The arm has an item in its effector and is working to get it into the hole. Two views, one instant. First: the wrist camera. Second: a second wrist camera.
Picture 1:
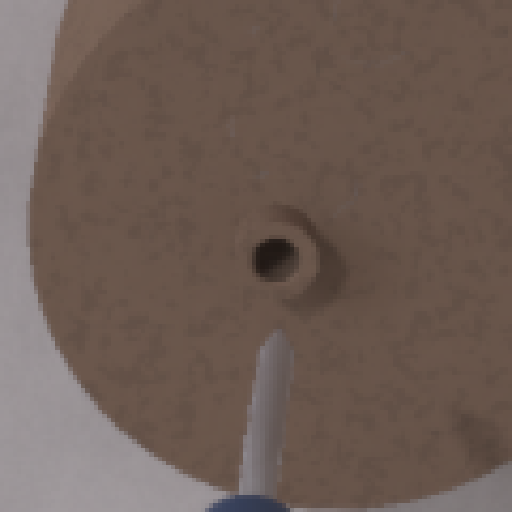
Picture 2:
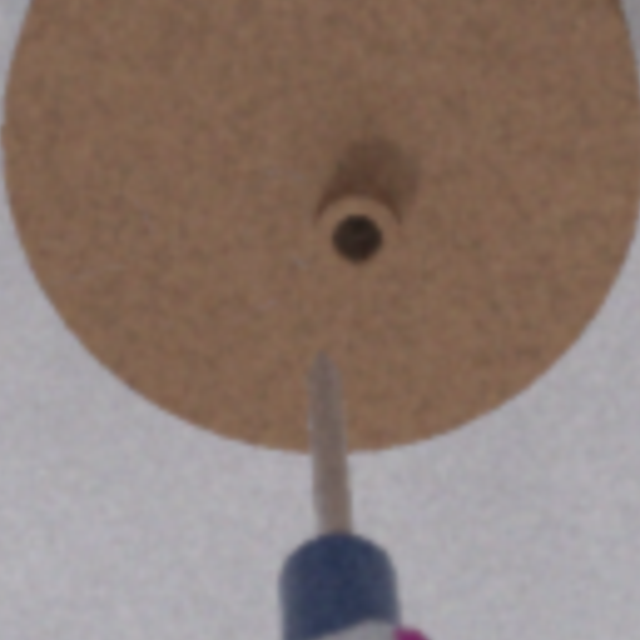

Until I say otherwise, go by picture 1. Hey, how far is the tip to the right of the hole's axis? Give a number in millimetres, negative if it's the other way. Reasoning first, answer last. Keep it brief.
Tip at (280, 331), hole at (276, 261)
Gap along the axis ≈ 20.9 mm
Pushed straight in, it lands at (277, 229)
Its miss has a component of 2.0 px to the right
Scale that way ≈ 10.91 px/mm
Offset = 2.0 / 10.91 = 0.2 mm
Answer: 0.2
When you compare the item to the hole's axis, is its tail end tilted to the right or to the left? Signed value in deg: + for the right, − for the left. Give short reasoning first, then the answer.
Tip at (280, 331)
20 mm back along its center line: (263, 447)
If it were straight, that would be at (282, 443)
The difference has a component of 19.1 px to the left
At about 12.7 px/mm, that's 19.1 / 12.7 = 1.5 mm
Its tail end leans asin(1.5 / 20) = 4° that way, so its tip points to the right
Answer: -4
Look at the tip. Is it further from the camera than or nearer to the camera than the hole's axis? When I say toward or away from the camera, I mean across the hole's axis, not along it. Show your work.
Picture 1: tip at (280, 331), hole at (276, 261)
Picture 2: tip at (321, 351), hole at (357, 238)
Let g be the gap along the axis, d the offset away from picture 1's camera, and s the offset to the right in picture 1
s ≈ 0.2 mm
In picture 1 it looks 5.8 mm out along the axis: 0.42 g + 0.91 d = 5.8
In picture 2 it looks 9.3 mm out along the axis: 0.39 g - 0.42 d - 0.82 s = 9.3
Solving: g = 20.8 mm, d = -3.2 mm
Answer: Nearer
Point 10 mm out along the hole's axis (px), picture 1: (277, 308)
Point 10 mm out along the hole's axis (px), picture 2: (357, 284)
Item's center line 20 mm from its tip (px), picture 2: (330, 477)
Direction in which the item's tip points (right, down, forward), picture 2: [-0.07, -0.61, 0.79]
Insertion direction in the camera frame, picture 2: [-0.02, -0.56, 0.83]
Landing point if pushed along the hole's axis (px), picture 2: (325, 251)
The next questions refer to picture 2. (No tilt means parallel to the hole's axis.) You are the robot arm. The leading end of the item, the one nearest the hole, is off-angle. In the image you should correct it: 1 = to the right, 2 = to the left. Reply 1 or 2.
1
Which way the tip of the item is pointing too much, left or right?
It points too much to the left.
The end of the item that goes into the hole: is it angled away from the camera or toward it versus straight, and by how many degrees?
Toward the camera, 3°
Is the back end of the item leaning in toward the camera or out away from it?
away
